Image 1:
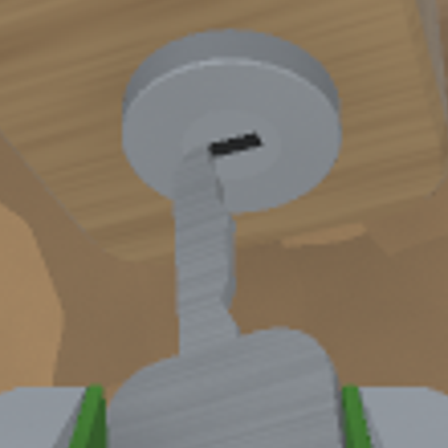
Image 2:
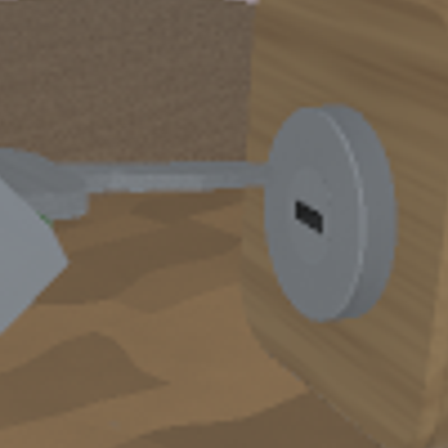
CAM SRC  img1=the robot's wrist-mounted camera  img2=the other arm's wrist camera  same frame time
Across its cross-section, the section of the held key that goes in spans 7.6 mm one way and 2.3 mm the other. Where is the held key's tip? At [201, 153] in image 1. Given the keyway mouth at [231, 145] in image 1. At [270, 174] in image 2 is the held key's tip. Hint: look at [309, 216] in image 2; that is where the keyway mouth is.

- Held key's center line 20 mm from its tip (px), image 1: [209, 271]
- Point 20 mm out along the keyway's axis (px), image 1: [230, 268]
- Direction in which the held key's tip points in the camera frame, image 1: [-0.07, -0.86, 0.50]
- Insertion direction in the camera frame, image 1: [0.00, -0.91, 0.41]
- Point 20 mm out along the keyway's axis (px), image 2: [180, 228]
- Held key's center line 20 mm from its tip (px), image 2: [144, 177]
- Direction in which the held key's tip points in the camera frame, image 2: [0.85, -0.14, 0.50]
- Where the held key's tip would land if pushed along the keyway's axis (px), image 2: [306, 172]
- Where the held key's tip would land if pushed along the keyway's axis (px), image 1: [202, 120]
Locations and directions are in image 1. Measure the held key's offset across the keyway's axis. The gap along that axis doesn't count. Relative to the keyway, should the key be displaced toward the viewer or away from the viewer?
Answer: Away from the viewer
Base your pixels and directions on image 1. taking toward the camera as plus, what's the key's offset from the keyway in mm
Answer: +5 mm
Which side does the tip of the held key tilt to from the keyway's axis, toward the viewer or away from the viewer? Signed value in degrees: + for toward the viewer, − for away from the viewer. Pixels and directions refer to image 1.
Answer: -6.2
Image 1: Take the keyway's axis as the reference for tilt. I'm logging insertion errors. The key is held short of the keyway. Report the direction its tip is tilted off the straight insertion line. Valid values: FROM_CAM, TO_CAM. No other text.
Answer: FROM_CAM
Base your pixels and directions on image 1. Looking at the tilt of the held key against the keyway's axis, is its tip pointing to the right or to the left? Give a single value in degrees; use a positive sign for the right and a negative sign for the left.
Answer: -3.6
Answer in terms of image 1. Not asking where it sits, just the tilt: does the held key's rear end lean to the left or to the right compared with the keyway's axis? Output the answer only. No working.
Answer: Right
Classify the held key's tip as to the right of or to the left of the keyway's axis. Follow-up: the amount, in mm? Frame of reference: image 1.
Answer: 4 mm left
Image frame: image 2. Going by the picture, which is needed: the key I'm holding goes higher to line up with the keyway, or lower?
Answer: lower
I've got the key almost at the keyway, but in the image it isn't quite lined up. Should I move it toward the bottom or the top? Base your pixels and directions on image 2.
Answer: bottom
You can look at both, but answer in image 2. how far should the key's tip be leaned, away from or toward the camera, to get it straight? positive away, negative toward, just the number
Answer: -6.7°
